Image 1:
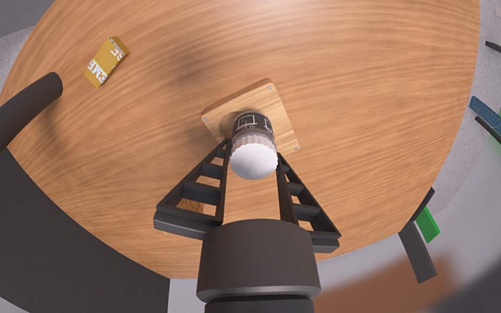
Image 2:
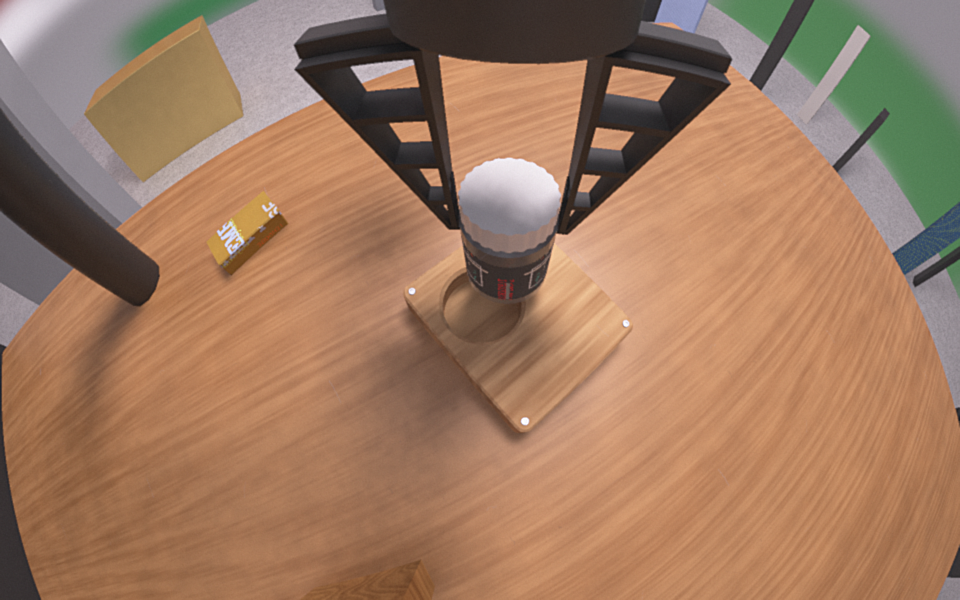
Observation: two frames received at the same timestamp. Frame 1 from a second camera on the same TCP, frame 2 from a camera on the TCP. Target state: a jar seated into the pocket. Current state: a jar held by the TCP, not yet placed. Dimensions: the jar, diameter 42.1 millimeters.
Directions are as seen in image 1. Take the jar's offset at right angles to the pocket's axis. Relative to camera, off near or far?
Near

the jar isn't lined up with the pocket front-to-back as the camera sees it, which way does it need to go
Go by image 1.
back, away from the camera

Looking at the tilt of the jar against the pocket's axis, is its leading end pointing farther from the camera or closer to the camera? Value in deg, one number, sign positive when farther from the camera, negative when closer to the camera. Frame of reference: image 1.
+3

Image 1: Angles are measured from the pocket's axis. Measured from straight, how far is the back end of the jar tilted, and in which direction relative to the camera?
3°, toward the camera

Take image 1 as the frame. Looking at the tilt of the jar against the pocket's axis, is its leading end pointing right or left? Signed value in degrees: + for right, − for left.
+3

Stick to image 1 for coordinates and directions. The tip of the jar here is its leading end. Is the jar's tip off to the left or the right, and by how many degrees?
The right, 3°

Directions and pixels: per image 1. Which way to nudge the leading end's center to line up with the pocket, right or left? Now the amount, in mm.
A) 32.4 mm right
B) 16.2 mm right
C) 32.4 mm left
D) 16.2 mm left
D

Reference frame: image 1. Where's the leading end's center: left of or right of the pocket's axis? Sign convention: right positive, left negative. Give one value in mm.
+16.2
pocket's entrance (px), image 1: [237, 128]
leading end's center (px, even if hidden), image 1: [252, 127]
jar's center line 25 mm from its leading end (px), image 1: [252, 139]
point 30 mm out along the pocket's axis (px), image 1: [238, 144]
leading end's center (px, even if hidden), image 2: [506, 268]
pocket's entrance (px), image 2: [482, 302]
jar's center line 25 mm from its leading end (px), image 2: [507, 243]
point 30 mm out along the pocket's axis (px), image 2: [484, 278]
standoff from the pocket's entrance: 13.5 mm
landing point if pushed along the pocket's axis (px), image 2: [504, 279]
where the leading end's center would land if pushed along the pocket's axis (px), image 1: [251, 120]
